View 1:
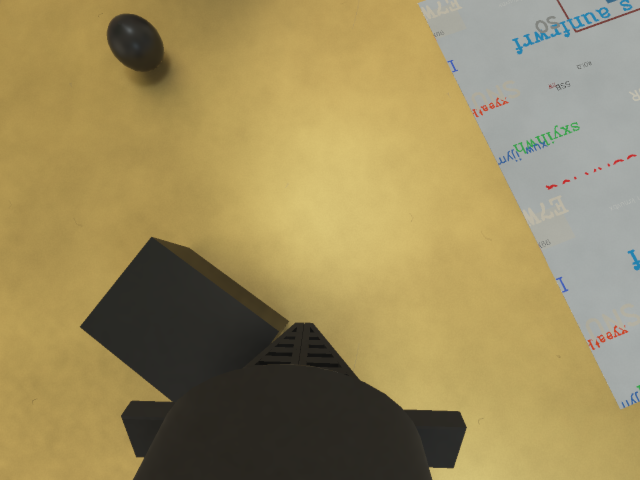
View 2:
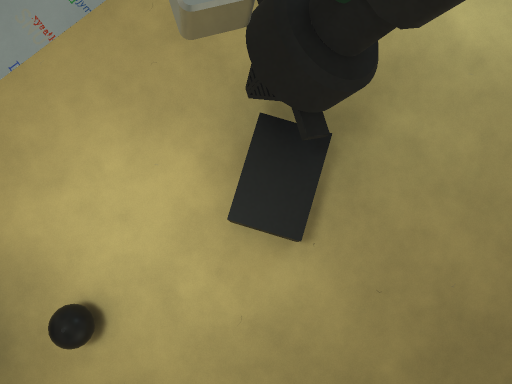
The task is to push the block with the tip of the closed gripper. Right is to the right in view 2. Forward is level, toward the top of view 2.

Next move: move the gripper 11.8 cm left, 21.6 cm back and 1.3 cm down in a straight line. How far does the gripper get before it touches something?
All the way
